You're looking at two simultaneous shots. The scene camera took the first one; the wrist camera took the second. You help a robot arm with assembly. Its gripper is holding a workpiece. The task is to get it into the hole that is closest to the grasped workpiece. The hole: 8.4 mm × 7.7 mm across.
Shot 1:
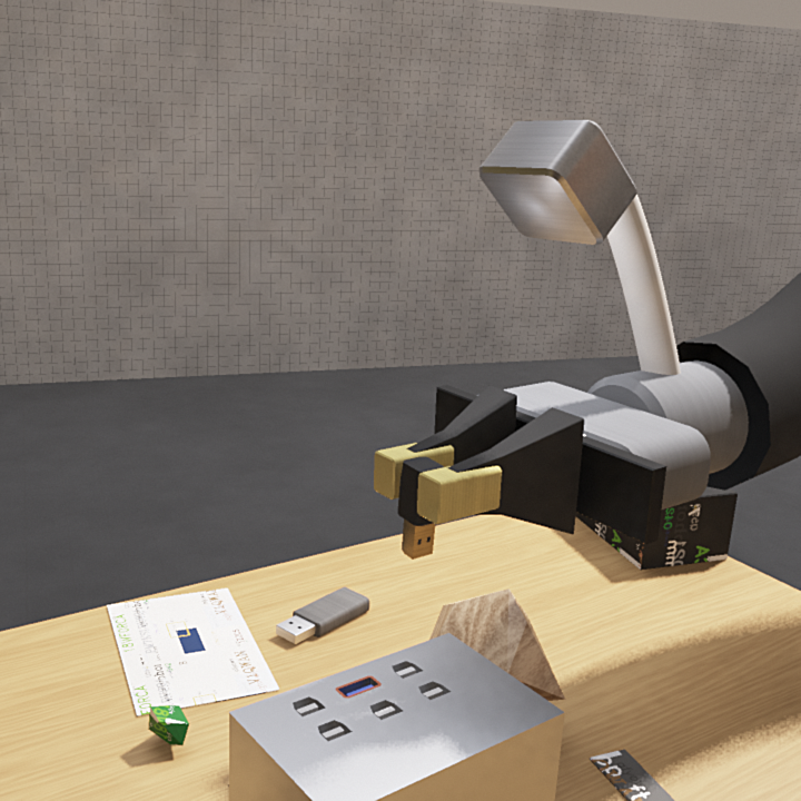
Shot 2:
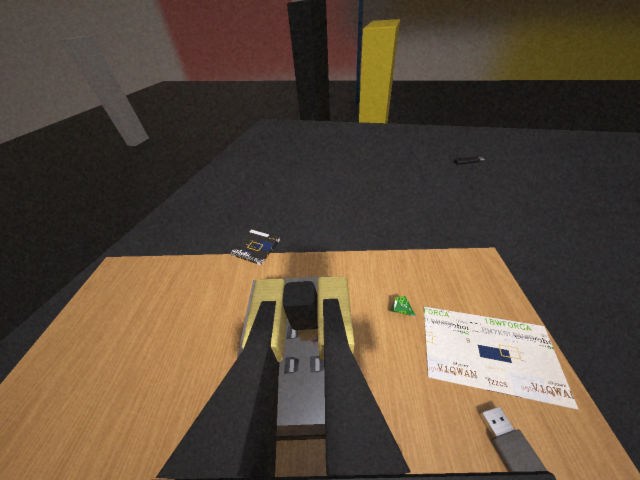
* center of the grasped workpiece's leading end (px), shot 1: (415,552)
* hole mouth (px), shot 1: (406,669)
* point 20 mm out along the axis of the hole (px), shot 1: (409,613)
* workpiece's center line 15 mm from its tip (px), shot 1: (419,508)
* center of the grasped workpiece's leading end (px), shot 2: (309,331)
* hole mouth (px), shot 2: (317,363)
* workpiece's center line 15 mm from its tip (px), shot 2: (304,314)
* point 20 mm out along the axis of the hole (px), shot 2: (314,349)
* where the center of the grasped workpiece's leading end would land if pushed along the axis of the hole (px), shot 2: (317,365)
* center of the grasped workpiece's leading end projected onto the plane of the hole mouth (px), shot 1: (408,668)
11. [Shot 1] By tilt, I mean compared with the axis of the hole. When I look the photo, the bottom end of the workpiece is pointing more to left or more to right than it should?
left
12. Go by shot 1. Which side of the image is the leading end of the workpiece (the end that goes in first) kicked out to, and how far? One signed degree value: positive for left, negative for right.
2°
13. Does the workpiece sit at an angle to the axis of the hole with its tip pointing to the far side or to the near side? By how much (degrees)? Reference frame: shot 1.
1 deg to the far side
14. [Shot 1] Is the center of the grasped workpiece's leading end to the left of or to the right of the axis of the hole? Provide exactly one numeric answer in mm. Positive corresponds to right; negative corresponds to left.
0.7
